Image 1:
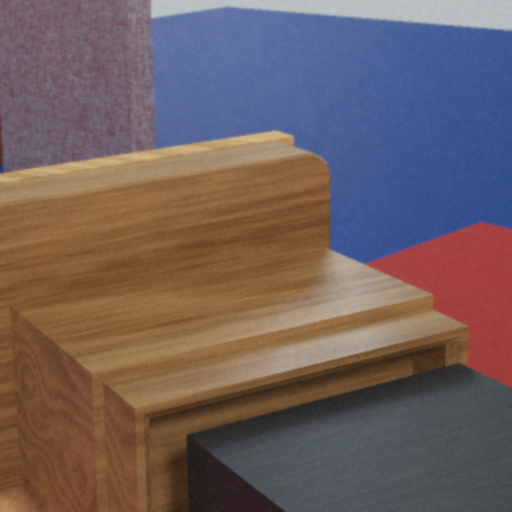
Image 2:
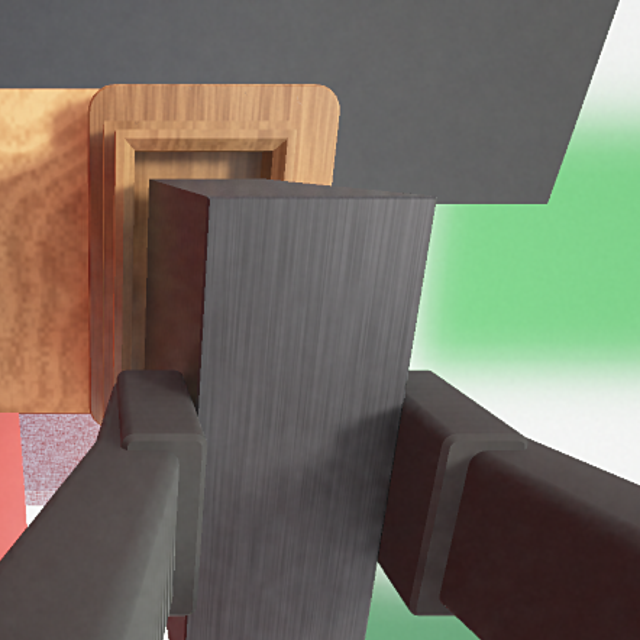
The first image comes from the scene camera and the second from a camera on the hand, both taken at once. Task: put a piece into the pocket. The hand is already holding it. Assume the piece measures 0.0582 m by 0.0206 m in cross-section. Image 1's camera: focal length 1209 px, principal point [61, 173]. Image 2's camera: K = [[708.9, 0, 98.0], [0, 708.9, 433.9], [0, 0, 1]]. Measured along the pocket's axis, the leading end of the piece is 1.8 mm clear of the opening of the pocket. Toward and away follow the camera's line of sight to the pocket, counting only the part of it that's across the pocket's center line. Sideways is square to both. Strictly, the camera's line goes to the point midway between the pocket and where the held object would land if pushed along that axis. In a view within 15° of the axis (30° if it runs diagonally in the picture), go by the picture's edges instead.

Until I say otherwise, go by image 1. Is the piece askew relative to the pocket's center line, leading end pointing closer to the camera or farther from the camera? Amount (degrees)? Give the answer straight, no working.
0°
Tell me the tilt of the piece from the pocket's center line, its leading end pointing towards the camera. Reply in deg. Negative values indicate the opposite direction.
0
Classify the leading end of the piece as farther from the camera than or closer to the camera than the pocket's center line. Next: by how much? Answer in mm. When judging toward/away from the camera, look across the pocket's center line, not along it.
1.8 mm farther
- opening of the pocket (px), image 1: [312, 448]
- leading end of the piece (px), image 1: [329, 449]
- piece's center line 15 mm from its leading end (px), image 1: [383, 485]
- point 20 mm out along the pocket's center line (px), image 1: [384, 498]
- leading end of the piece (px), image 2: [197, 336]
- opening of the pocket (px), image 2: [196, 322]
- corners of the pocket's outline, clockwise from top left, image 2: [135, 150], [275, 150], [249, 469], [129, 469]
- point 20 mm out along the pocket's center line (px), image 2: [212, 347]
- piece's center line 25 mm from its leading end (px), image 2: [219, 372]
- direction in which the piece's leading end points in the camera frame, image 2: [-0.01, -0.36, 0.93]
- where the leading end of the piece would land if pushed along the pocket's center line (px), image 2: [196, 334]
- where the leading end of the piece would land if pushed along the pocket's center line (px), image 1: [323, 445]
